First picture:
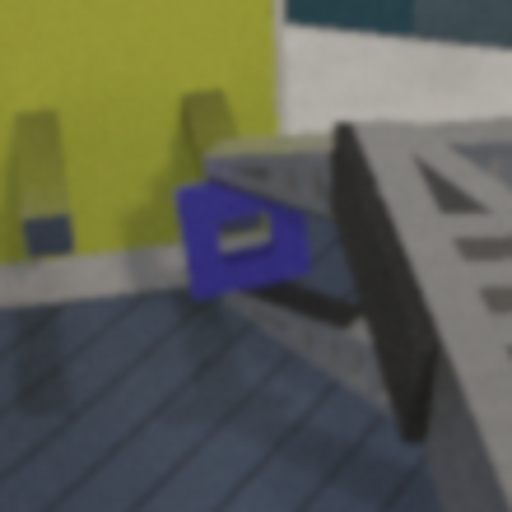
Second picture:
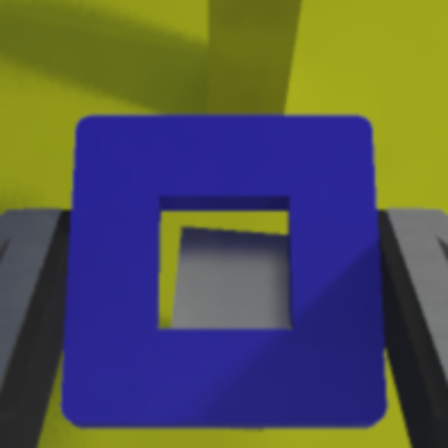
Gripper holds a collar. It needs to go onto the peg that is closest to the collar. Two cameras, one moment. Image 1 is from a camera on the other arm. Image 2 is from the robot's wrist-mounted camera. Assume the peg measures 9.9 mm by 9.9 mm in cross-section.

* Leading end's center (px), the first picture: (241, 225)
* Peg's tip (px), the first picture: (238, 213)
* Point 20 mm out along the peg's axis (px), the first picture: (256, 268)
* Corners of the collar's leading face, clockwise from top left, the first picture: (173, 188), (294, 161), (305, 260), (189, 287)
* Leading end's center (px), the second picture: (224, 273)
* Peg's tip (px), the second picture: (233, 285)
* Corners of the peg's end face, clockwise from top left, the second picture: (181, 225), (294, 234), (288, 348), (170, 338)
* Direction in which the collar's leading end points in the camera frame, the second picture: [0.00, 0.39, 0.92]
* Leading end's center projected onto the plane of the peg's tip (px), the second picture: (223, 285)
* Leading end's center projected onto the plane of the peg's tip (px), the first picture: (238, 216)
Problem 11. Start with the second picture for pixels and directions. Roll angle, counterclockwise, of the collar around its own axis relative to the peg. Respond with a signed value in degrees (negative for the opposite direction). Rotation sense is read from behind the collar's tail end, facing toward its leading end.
4.5
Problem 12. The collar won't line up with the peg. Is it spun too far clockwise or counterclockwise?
It's spun 4.5° too far counterclockwise.
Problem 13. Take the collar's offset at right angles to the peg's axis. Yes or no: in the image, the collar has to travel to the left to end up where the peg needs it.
No
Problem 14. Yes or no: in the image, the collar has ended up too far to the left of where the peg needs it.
Yes
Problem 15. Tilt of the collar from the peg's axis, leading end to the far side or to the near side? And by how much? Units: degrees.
2.9 degrees to the far side
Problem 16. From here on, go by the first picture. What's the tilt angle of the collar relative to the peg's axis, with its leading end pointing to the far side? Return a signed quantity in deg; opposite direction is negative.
-1.4
